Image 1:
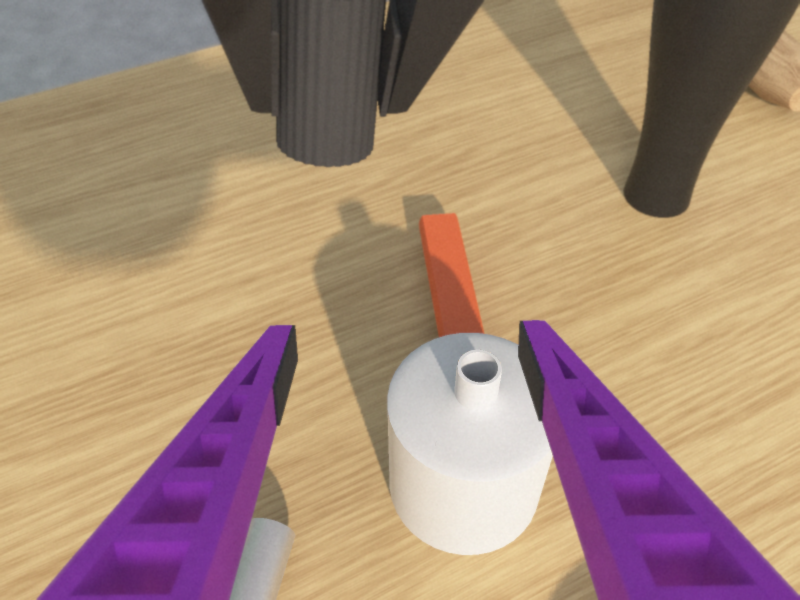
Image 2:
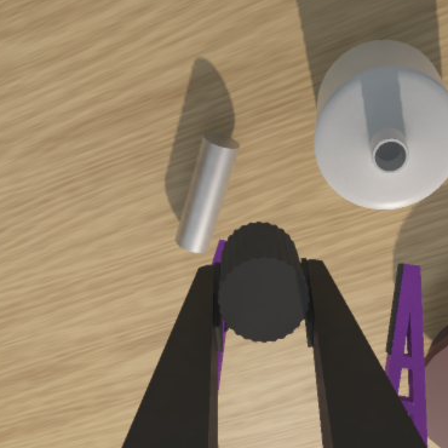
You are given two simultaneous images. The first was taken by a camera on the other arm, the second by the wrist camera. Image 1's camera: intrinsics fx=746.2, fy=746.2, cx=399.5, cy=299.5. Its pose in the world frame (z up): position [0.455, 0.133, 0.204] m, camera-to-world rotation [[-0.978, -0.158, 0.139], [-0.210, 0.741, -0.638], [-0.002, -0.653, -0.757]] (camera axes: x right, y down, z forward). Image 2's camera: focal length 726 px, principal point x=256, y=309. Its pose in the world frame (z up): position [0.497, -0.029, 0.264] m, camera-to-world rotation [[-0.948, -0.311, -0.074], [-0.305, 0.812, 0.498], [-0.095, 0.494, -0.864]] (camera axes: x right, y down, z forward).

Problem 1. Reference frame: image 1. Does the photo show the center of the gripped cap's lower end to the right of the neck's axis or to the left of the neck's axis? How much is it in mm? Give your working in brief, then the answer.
Leading end at x=325, y=143, neck at x=479, y=367
Gap along the axis ≈ 68.9 mm
Pushed straight on, it lands at x=348, y=380
Its miss has a component of 130.9 px to the left
Scale that way ≈ 4.22 px/mm
Offset = 130.9 / 4.22 = 31.0 mm
Answer: Left, 31.0 mm
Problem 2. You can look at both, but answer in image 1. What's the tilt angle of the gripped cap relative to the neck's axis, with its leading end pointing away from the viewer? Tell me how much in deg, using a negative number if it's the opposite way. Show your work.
If it were straight, the gripped cap would be seen about 53° from end-on
It's seen about 62° from end-on
Its tail end leans 62 - 53 = 9° away from the viewer, so its leading end points toward the viewer
Answer: -9
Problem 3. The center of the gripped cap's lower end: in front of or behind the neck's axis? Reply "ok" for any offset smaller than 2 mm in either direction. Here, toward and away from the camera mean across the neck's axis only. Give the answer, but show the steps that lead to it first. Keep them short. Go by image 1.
Image 1: leading end at x=325, y=143, neck at x=479, y=367
Image 2: leading end at x=259, y=258, neck at x=390, y=156
Let g be the gap along the axis, d the offset away from image 1's camera, and s the offset to the right in image 1
s ≈ -31.0 mm
In image 1 it looks 33.0 mm out along the axis: 0.59 g + 0.8 d + 0.12 s = 33.0
In image 2 it looks 14.1 mm out along the axis: 0.32 g - 0.87 d + 0.38 s = 14.1
Solving: g = 68.4 mm, d = -4.6 mm
Answer: In front
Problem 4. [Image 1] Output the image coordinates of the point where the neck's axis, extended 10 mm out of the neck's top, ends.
x=482, y=341
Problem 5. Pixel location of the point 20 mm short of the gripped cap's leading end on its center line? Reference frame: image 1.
x=330, y=21
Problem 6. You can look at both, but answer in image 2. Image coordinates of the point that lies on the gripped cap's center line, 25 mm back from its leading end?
x=263, y=299
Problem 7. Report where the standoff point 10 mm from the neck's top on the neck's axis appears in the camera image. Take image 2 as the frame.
x=392, y=168
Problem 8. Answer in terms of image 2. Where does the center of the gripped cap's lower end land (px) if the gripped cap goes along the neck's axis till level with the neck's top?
x=281, y=156
